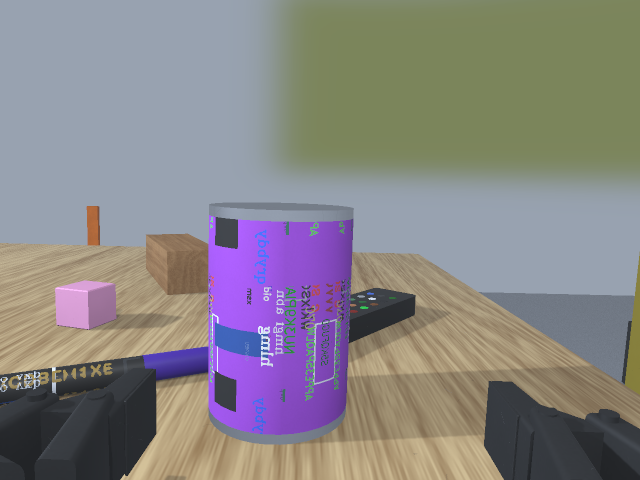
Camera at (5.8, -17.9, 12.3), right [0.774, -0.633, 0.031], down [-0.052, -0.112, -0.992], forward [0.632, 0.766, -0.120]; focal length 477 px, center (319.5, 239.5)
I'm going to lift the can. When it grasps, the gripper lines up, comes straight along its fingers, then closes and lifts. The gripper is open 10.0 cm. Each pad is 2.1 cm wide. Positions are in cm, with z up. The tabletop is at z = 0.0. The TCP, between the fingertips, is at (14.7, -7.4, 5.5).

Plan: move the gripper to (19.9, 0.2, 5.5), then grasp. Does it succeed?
No

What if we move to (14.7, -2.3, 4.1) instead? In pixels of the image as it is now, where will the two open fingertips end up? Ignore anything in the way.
(108, 386) and (364, 396)

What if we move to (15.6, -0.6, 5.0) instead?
(119, 348) and (354, 357)

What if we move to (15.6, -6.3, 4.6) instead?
(173, 406) and (471, 417)
